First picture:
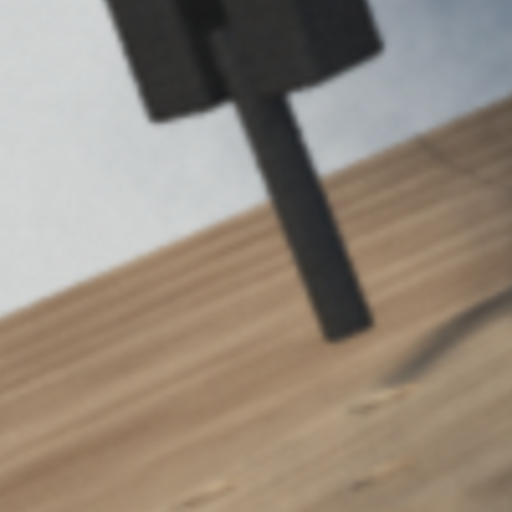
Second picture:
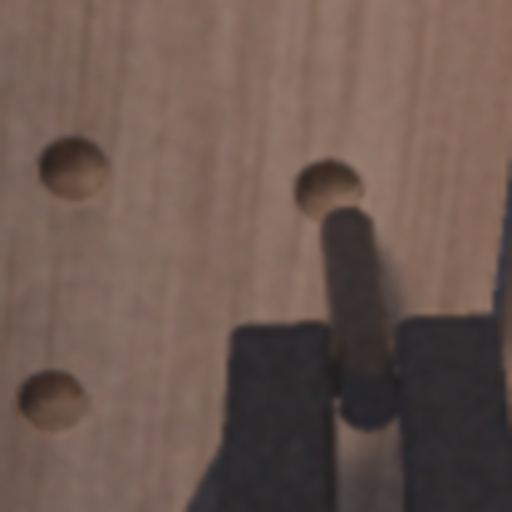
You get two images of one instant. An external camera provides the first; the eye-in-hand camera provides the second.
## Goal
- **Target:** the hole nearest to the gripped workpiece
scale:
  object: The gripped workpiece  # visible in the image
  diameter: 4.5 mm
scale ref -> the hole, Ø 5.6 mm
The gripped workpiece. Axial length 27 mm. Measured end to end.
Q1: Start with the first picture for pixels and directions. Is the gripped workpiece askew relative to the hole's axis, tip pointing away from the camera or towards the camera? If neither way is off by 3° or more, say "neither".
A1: neither
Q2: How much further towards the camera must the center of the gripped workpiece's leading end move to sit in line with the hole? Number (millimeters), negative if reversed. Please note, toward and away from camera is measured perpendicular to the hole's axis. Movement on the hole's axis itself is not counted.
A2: 1.3
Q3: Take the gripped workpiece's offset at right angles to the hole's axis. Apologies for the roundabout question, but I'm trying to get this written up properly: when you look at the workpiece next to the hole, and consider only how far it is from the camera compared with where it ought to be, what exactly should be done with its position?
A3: Move it closer to the camera
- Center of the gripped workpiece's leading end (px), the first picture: (350, 334)
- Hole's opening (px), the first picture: (382, 398)
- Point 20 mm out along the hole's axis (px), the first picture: (301, 169)
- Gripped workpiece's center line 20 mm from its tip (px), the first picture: (262, 104)
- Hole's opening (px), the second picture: (329, 195)
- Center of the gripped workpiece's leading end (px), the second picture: (347, 231)
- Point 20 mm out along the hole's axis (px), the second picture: (330, 309)
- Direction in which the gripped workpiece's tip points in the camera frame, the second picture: [-0.08, -0.24, 0.97]
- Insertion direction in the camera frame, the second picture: [-0.03, -0.24, 0.97]
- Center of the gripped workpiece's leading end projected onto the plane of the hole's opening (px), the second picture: (346, 200)
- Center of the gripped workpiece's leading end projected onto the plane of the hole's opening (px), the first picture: (374, 398)
